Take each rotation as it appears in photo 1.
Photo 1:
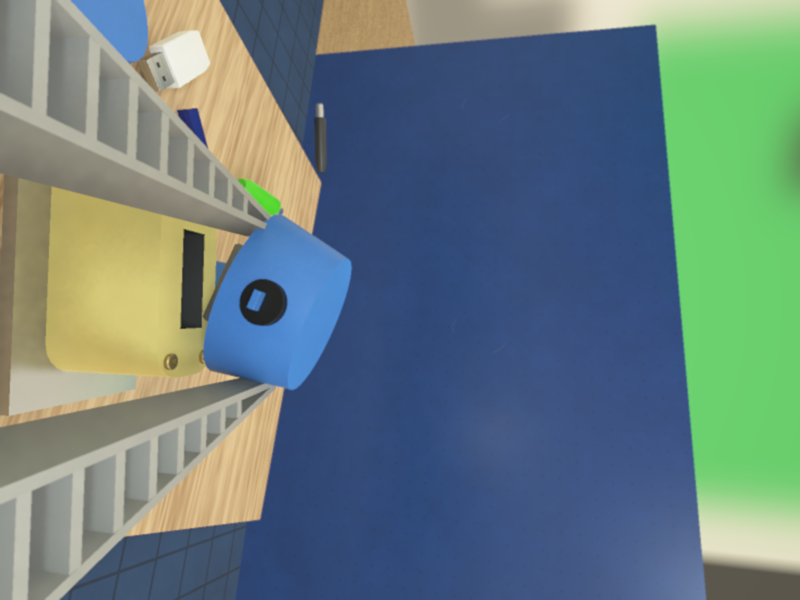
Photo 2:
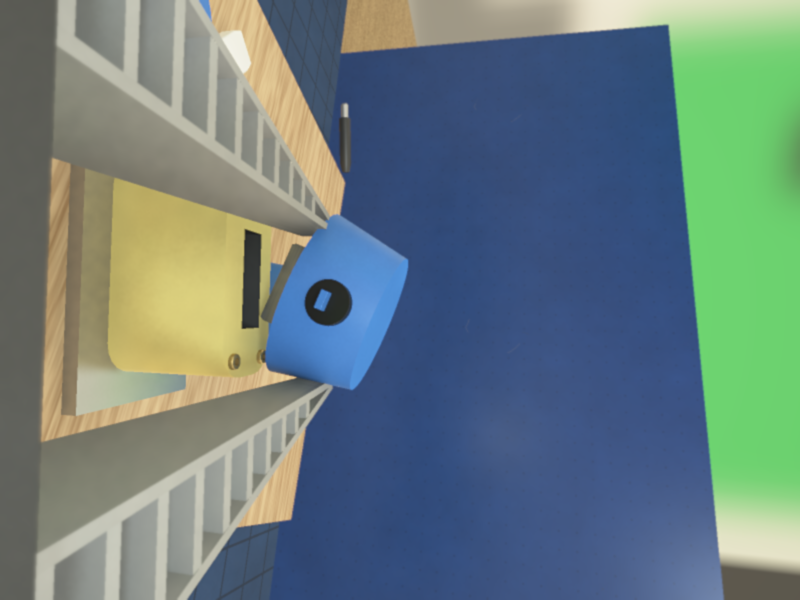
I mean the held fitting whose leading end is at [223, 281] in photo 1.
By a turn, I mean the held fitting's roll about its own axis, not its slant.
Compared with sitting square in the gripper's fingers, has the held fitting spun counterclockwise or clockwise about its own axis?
clockwise
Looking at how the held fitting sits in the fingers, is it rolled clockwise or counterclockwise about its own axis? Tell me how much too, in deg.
clockwise, 6°
